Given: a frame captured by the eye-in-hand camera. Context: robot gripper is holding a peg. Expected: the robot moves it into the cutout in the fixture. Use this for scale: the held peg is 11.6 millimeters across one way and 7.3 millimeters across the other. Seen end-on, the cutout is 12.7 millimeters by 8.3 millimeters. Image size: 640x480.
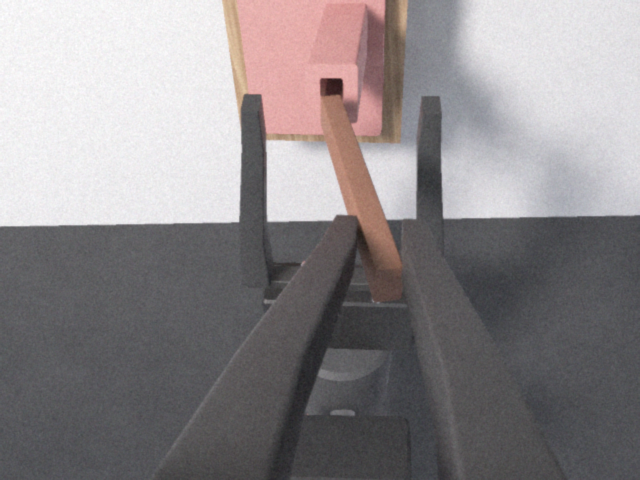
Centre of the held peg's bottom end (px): (330, 110)
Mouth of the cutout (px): (331, 94)
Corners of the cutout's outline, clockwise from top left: (319, 77), (343, 78), (343, 111), (320, 110)
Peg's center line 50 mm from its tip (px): (359, 198)
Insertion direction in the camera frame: [0.11, -0.63, 0.76]
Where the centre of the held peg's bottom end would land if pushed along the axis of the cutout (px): (332, 102)
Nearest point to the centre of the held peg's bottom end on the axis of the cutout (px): (330, 102)
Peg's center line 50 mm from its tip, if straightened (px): (312, 192)
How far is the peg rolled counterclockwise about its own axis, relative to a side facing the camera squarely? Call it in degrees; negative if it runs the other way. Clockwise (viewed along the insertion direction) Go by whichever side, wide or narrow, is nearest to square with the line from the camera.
-16
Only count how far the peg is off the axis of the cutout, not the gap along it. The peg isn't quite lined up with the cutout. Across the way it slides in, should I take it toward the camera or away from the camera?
toward
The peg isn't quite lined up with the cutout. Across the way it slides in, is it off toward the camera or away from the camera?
away
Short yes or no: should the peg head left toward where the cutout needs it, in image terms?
Yes
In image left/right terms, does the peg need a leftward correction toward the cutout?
Yes
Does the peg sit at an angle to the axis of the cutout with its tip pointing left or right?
Left
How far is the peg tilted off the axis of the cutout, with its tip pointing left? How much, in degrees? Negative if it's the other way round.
+16
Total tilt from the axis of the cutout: 16°
